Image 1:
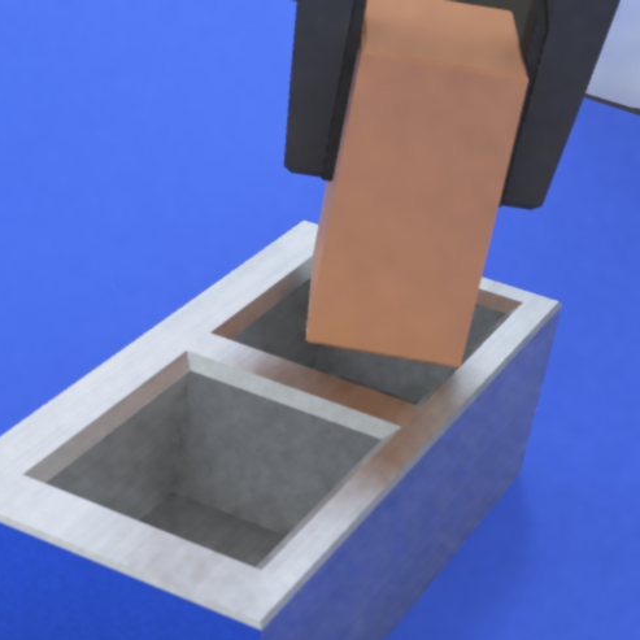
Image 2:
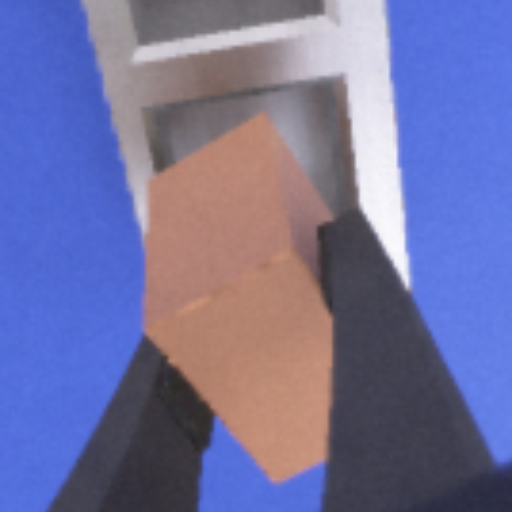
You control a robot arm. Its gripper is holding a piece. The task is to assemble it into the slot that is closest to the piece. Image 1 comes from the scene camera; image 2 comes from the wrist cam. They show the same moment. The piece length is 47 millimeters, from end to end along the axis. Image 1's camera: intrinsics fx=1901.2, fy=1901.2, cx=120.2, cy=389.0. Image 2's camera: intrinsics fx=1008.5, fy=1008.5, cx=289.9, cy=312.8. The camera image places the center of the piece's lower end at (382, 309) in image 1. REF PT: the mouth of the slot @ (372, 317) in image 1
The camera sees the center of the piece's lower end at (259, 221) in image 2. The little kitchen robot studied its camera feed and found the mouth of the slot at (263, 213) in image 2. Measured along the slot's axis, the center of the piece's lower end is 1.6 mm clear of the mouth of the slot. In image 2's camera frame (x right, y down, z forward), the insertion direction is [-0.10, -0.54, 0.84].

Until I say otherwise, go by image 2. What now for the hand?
Twist the piece 22.2 degrees clockwise, as seen from its tail end. Then guide it straight in.
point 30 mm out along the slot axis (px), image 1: (406, 145)
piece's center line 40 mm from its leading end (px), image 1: (432, 74)
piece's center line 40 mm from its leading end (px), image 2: (279, 349)
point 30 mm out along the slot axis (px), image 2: (279, 299)
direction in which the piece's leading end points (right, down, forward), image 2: [-0.10, -0.56, 0.82]
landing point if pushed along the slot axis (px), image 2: (258, 217)
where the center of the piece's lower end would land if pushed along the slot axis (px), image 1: (380, 318)
